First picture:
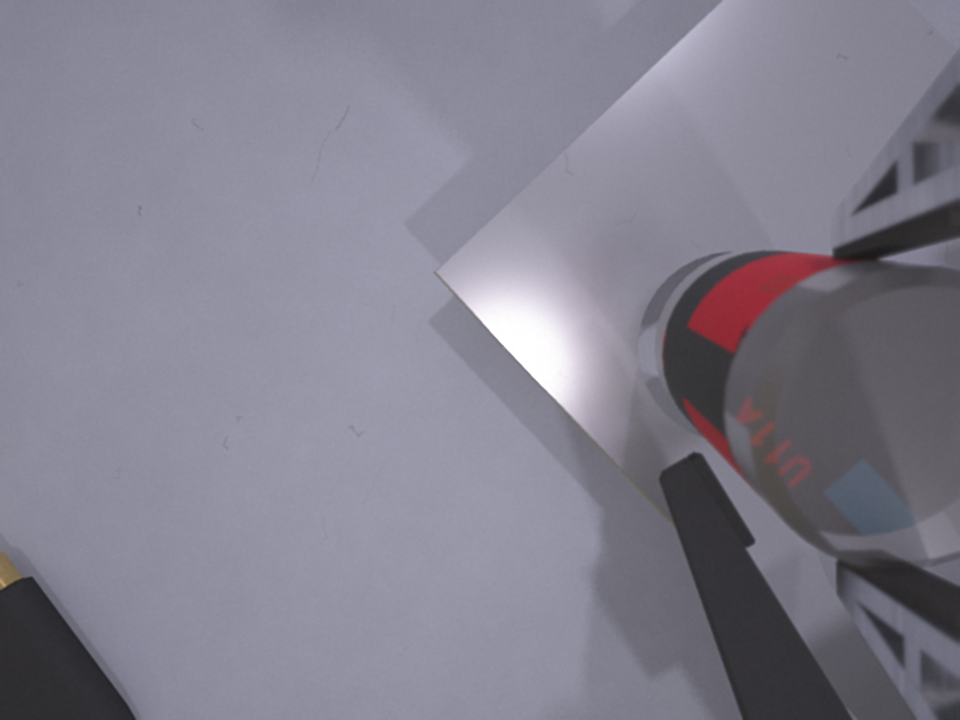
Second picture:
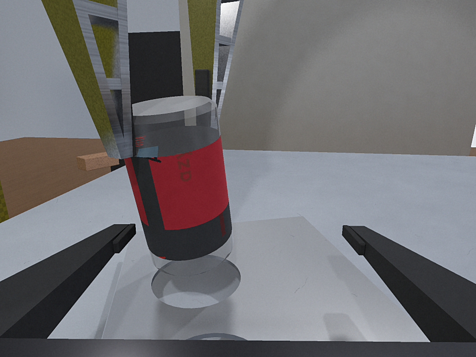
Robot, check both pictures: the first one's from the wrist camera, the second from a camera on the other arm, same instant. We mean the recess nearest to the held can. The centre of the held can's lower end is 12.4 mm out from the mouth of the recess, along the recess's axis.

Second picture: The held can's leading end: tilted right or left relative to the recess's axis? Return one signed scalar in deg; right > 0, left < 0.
6.5
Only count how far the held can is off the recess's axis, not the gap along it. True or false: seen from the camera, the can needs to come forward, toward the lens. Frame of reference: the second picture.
True
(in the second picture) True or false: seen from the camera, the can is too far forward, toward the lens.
False
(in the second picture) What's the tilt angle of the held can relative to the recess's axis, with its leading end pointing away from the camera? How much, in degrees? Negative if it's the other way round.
7.7
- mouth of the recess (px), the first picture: [734, 347]
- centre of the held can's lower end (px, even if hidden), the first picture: [747, 343]
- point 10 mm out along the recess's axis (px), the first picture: [750, 345]
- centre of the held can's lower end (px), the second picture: [193, 250]
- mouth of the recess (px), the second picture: [196, 277]
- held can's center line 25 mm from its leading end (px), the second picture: [183, 197]
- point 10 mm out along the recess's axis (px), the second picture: [195, 256]
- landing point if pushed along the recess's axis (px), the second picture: [195, 276]
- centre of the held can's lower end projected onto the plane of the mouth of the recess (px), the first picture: [728, 345]
